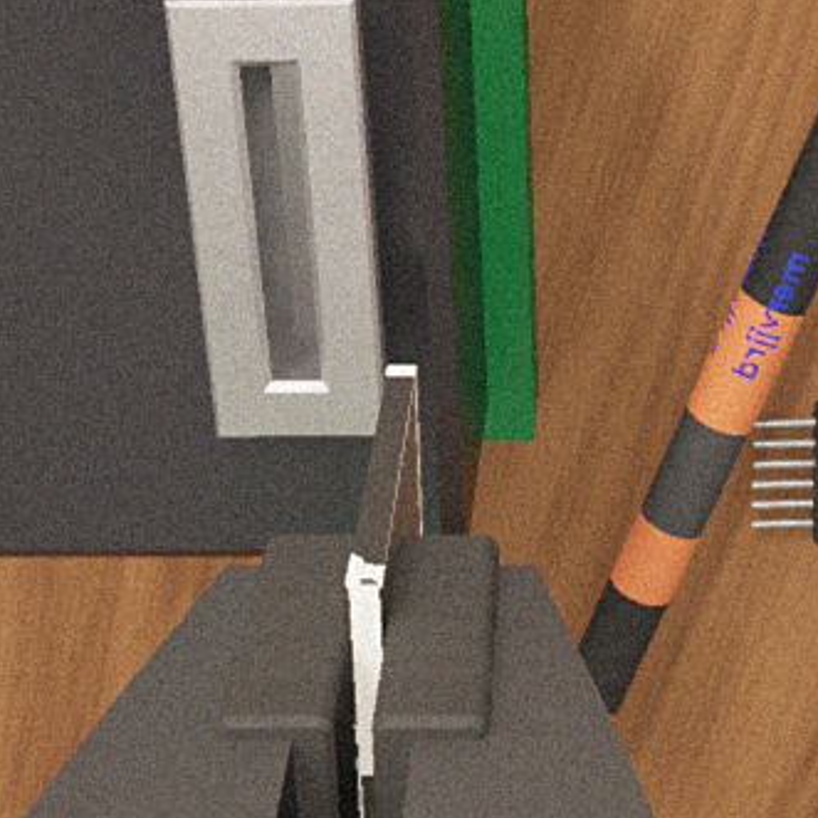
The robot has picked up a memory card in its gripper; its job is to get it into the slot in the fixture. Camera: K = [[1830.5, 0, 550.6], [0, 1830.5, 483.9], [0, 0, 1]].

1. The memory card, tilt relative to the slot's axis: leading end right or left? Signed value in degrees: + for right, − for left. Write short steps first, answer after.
Leading end at [408, 505]
10 mm back along its center line: [398, 569]
If it were straight, that would be at [394, 571]
The difference has a component of 3.4 px right
At about 13.66 px/mm, that's 3.4 / 13.66 = 0.2 mm
Its tail end leans asin(0.2 / 10) = 1° that way, so its leading end points left
Answer: -1
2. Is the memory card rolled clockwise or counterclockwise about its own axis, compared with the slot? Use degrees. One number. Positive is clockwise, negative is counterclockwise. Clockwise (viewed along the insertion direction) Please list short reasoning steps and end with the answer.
Across its leading end, its midline runs from [394, 505] to [421, 505]
Matched to the slot, that would run from [394, 505] to [421, 504]
So it's rolled about 1° clockwise
Answer: 1
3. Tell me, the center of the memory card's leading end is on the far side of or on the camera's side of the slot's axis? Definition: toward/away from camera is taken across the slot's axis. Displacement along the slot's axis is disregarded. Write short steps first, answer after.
Leading end at [408, 505], slot at [281, 233]
Gap along the axis ≈ 9.1 mm
Pushed straight in, it lands at [419, 451]
Its miss has a component of 166.3 px away from the camera
Scale that way ≈ 11.29 px/mm
Offset = 166.3 / 11.29 = 14.7 mm
Answer: Far side
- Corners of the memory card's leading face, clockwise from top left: [388, 364], [416, 364], [426, 635], [400, 635]
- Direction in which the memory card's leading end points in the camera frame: [0.00, -0.47, 0.89]
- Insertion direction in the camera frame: [0.03, -0.48, 0.88]
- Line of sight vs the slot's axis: 23 degrees
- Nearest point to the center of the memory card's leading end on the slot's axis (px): [261, 277]
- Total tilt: 2 degrees
